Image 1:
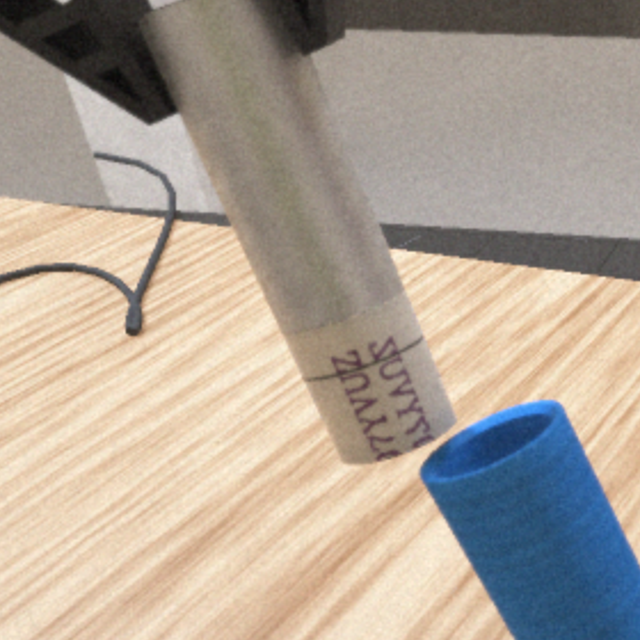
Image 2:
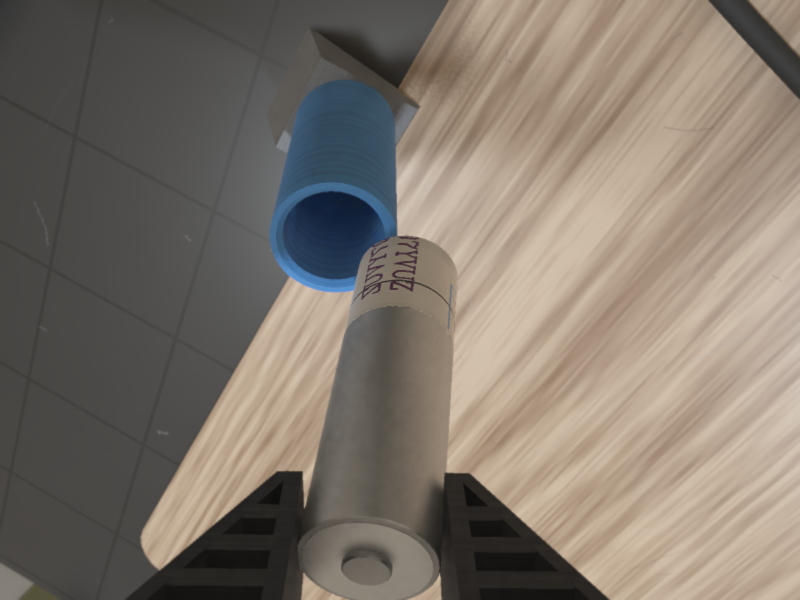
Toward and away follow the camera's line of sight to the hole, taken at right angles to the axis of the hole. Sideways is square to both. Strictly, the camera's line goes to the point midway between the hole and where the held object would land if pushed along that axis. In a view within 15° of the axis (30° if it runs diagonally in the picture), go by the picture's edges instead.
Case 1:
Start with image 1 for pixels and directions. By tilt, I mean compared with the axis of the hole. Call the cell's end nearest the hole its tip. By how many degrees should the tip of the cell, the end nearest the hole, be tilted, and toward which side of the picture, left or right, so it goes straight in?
6° to the right
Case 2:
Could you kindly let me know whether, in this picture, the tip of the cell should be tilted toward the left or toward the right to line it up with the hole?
The tip should be tilted toward the right.
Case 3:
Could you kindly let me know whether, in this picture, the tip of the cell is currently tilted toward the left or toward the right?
The tip is tilted toward the left.
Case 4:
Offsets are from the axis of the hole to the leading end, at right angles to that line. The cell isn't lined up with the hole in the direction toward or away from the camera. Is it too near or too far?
Too far
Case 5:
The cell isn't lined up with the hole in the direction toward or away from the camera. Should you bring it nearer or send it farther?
Nearer
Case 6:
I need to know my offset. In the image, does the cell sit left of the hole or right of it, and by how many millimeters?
Left of it, 13.6 mm
